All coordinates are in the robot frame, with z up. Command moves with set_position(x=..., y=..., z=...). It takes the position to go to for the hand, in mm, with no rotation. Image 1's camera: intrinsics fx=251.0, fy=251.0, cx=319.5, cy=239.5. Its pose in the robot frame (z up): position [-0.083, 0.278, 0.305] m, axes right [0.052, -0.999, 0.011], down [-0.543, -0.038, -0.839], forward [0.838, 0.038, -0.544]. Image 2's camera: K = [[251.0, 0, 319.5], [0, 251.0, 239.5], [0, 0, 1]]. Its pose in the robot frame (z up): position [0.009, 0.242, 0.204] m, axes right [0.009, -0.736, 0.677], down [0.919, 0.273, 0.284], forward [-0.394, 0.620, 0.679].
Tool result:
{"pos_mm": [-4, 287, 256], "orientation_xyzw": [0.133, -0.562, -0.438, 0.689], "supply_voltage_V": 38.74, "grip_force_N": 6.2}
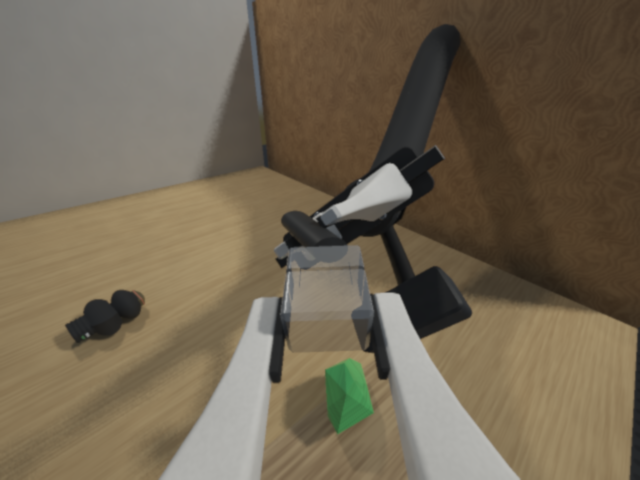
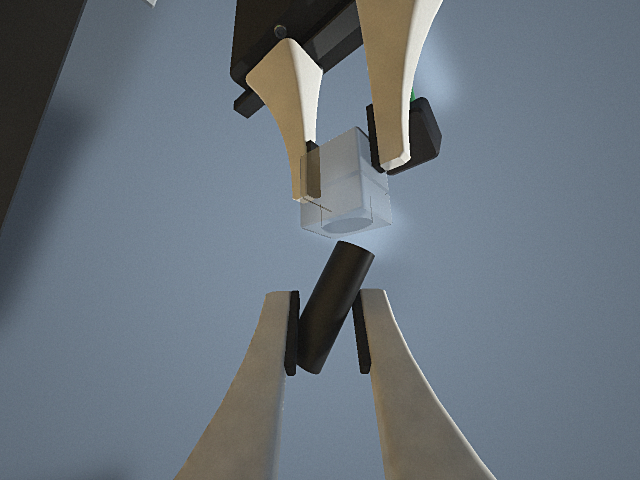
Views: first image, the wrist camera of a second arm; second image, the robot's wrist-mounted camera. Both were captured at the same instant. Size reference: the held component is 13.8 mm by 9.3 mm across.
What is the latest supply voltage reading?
38.74 V

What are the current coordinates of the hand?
[-4, 287, 256]
